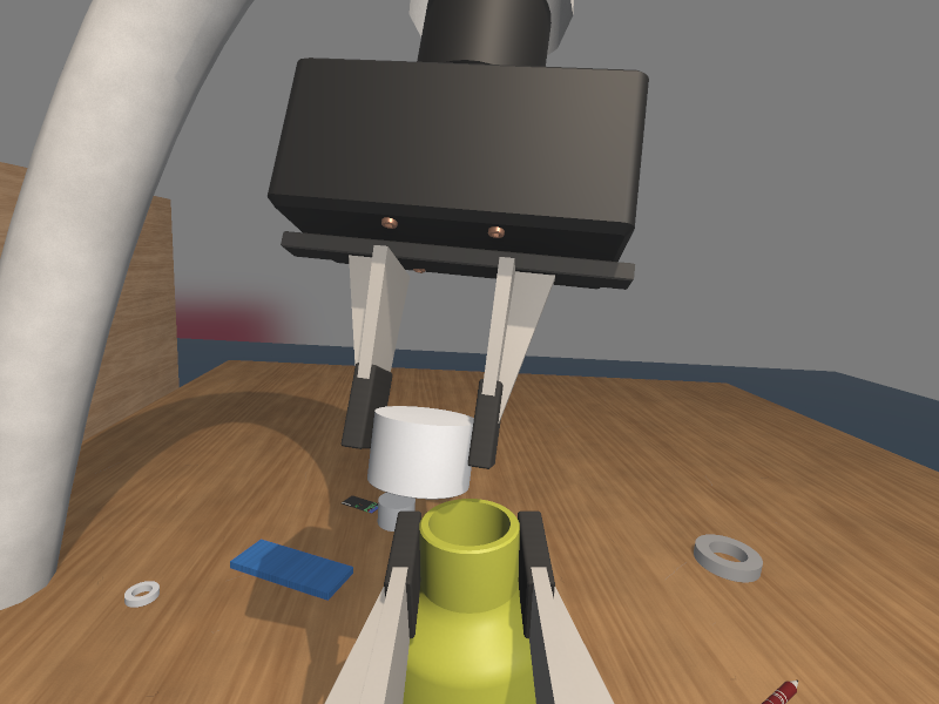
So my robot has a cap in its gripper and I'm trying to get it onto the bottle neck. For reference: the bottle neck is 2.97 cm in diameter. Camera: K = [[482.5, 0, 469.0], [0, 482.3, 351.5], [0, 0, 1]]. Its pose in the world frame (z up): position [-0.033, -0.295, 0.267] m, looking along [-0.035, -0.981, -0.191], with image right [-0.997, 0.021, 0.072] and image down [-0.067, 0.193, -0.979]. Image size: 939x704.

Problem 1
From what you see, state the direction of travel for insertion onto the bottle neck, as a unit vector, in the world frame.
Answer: [-0.07, 0.00, -1.00]
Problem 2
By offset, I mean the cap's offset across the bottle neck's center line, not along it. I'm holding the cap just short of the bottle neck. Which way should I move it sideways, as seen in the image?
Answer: Right.
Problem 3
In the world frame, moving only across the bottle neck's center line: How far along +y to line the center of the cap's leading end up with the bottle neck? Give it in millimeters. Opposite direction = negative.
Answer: 19.4
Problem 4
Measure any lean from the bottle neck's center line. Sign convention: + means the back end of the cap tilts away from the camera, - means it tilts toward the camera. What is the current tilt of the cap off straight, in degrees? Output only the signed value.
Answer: +9
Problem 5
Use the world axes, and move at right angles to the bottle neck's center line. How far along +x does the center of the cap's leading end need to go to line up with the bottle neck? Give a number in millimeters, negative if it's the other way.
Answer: -16.6
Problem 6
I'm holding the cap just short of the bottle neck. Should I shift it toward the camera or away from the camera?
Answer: I should shift it toward the camera.
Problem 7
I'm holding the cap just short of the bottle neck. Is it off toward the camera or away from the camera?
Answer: It's off away from the camera.
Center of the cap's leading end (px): [418, 481]
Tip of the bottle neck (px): [469, 522]
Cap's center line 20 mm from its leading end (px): [425, 422]
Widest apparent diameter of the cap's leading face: 101 px
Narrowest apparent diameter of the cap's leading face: 31 px
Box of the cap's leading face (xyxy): [367, 467, 468, 499]
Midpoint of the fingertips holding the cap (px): [420, 456]
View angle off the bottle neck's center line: 60°
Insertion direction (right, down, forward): [0.00, 0.98, 0.19]
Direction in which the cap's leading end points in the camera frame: [-0.12, 0.99, 0.02]
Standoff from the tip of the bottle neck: 3.6 mm
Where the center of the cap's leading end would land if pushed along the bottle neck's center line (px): [418, 491]
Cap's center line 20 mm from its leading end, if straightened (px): [417, 424]
